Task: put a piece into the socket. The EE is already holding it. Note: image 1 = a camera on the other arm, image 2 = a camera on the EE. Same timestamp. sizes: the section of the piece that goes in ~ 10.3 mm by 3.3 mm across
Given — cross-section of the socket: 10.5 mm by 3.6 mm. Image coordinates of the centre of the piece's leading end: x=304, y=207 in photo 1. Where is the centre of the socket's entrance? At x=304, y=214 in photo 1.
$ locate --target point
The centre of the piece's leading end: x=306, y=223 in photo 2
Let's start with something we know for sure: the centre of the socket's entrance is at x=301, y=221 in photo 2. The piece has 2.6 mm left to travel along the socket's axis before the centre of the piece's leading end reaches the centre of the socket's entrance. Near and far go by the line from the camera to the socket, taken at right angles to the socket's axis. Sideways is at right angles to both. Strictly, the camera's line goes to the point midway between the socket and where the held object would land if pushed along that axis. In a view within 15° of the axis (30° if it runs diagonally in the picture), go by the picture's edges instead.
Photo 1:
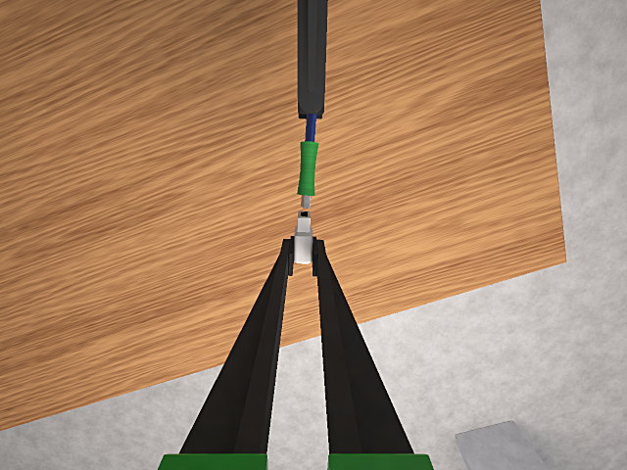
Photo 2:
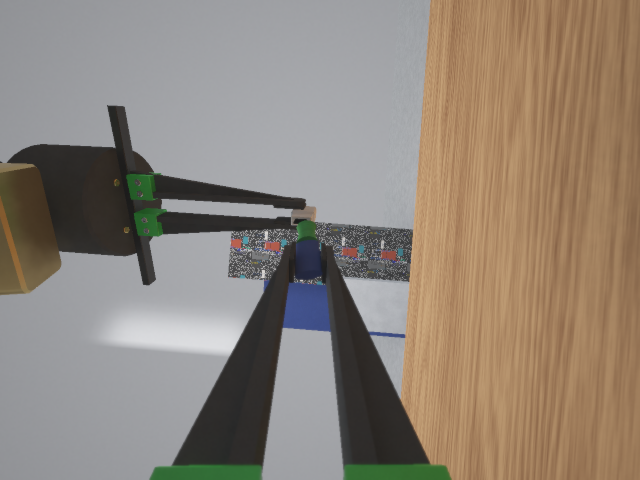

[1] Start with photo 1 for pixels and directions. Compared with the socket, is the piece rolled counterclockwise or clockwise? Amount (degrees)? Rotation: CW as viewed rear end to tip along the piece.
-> counterclockwise, 10°
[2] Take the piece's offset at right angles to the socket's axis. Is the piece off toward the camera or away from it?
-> away
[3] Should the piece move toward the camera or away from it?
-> toward
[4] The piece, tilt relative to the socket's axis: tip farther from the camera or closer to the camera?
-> closer
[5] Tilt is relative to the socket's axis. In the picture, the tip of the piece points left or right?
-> left
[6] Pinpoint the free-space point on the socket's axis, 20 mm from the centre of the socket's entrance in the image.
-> x=305, y=173
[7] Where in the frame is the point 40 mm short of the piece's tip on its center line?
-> x=310, y=124
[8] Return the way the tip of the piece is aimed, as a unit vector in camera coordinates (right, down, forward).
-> [-0.08, 0.98, 0.19]
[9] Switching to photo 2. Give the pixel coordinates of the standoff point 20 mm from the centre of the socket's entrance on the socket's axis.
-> x=296, y=231
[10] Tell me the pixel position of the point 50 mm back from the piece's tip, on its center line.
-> x=307, y=259
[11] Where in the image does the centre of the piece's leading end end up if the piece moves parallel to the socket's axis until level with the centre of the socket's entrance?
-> x=306, y=222
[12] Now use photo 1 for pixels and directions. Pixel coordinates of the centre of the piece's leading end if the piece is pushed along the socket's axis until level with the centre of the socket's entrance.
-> x=304, y=212
